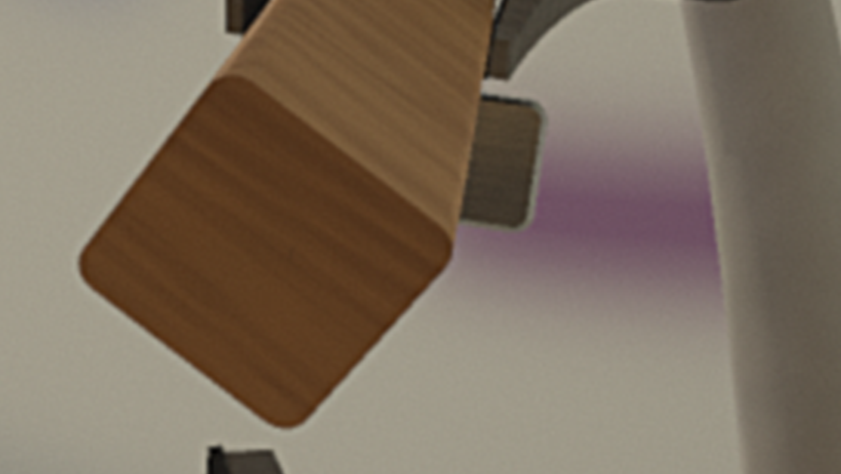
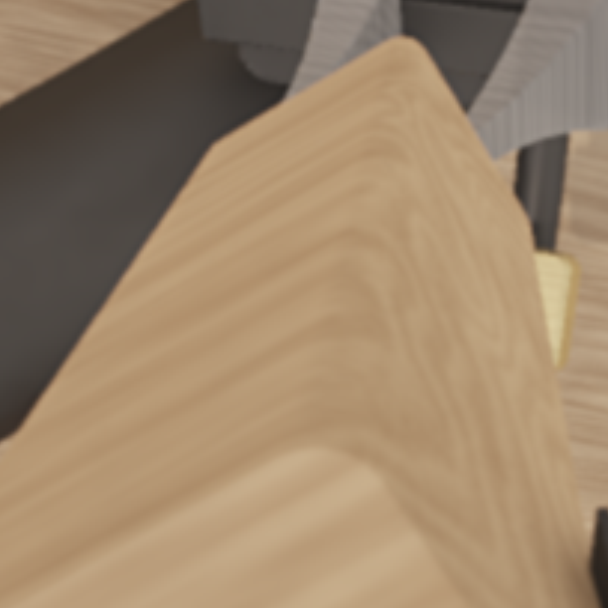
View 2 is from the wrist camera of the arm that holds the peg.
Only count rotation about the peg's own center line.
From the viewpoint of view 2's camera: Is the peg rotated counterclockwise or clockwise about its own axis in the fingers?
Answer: counterclockwise
